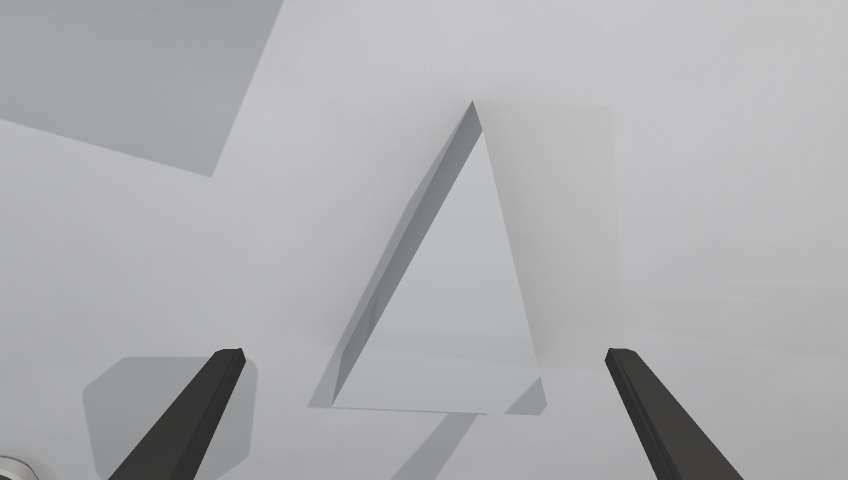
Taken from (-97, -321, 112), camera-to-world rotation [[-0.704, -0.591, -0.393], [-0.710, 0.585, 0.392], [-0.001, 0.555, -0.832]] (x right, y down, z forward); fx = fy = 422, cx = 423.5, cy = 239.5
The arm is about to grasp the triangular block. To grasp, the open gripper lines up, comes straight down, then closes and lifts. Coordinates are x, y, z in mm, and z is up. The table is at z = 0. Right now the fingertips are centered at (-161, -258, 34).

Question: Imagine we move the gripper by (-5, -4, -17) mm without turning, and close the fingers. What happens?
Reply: It's held firmly, and lifts cleanly.

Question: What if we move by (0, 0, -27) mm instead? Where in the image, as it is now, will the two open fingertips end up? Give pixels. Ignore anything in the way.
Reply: (273, 289) and (576, 289)

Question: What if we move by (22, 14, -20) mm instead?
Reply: (180, 290) and (503, 290)

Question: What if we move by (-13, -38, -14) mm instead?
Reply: (378, 271) and (734, 271)

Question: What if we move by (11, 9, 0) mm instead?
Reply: (192, 350) and (556, 350)

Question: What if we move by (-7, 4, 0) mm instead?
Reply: (258, 373) and (607, 373)

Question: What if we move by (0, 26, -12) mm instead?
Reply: (214, 363) and (521, 362)

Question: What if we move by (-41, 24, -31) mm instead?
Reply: (330, 372) and (580, 372)
